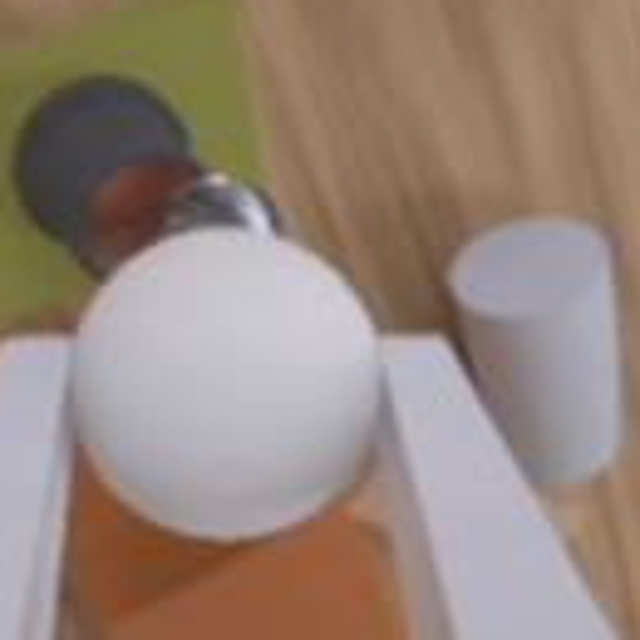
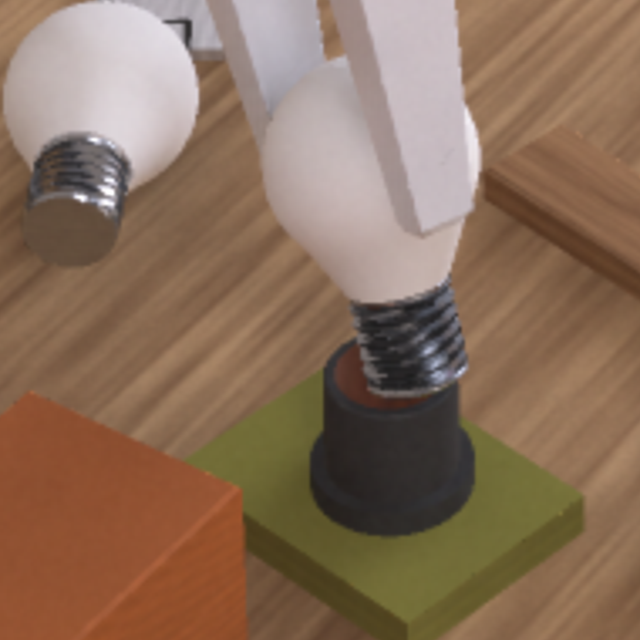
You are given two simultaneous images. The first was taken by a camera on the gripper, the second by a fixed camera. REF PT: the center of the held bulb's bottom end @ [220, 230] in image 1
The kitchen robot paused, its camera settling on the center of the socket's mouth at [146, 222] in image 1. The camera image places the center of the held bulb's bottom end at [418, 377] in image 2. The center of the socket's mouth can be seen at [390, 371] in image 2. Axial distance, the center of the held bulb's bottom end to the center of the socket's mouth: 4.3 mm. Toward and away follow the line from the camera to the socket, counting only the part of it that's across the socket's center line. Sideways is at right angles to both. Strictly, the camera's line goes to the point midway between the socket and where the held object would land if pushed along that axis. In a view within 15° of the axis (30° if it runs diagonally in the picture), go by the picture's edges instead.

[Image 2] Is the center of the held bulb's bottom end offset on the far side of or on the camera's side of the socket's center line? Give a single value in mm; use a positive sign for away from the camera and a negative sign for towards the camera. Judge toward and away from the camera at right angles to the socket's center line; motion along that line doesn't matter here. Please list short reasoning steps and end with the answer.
Image 2: leading end at [418, 377], socket at [390, 371]
Image 1: leading end at [220, 230], socket at [146, 222]
Let g be the gap along the axis, d the offset away from image 2's camera, and s the offset to the right in image 2
s ≈ 3.6 mm
In image 2 it looks -0.8 mm out along the axis: 0.76 g + 0.65 d = -0.8
In image 1 it looks 5.7 mm out along the axis: 0.52 g - 0.77 d - 0.36 s = 5.7
Solving: g = 4.3 mm, d = -6.2 mm
Answer: -6.2

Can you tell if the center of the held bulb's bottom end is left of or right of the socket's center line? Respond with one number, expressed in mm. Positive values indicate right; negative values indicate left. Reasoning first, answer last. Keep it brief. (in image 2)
Leading end at [418, 377], socket at [390, 371]
Gap along the axis ≈ 4.3 mm
Pushed straight in, it lands at [418, 402]
Its miss has a component of 27.6 px right
Scale that way ≈ 7.64 px/mm
Offset = 27.6 / 7.64 = 3.6 mm
Answer: 3.6

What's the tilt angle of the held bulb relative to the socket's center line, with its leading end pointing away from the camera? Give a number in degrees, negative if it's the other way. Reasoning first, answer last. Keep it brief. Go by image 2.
If it were straight, the held bulb would be seen about 49° from end-on
It's seen about 67° from end-on
Its tail end leans 67 - 49 = 18° away from the camera, so its leading end points towards the camera
Answer: -18

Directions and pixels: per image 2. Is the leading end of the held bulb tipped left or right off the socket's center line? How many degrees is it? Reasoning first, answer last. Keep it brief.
Leading end at [418, 377]
30 mm back along its center line: [372, 166]
If it were straight, that would be at [416, 197]
The difference has a component of 44.0 px left
At about 7.84 px/mm, that's 44.0 / 7.84 = 5.6 mm
Its tail end leans asin(5.6 / 30) = 11° that way, so its leading end points right
Answer: Right, 11°
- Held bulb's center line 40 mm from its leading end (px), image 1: [227, 442]
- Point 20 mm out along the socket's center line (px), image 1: [210, 306]
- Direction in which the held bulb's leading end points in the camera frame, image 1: [0.00, -0.32, 0.95]
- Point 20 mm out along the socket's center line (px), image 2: [389, 254]
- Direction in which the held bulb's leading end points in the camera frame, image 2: [0.17, 0.95, 0.25]
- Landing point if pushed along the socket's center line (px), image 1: [206, 214]

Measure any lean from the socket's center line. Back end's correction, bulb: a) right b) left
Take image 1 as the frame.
a

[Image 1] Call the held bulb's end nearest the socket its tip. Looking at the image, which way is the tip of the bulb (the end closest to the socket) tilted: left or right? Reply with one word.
right
